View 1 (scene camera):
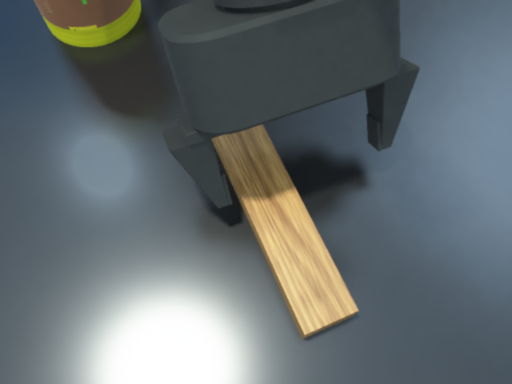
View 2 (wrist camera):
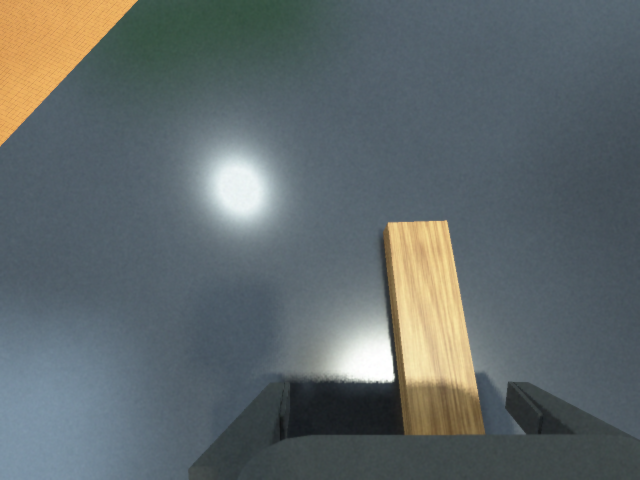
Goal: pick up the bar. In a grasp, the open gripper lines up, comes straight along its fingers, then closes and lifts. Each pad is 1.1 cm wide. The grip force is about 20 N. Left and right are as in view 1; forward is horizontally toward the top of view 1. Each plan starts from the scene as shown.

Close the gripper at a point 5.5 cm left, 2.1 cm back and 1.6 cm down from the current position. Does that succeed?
No.

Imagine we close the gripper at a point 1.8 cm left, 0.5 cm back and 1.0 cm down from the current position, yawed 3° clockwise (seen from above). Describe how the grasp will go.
It's held firmly, and lifts cleanly.

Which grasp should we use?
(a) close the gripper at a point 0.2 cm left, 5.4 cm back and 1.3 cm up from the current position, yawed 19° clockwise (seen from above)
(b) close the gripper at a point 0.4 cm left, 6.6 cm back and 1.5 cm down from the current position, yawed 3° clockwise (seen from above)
(b)

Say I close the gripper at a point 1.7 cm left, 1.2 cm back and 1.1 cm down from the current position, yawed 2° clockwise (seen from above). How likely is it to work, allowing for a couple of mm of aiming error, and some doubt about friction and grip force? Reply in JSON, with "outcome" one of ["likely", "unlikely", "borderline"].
{"outcome": "likely"}
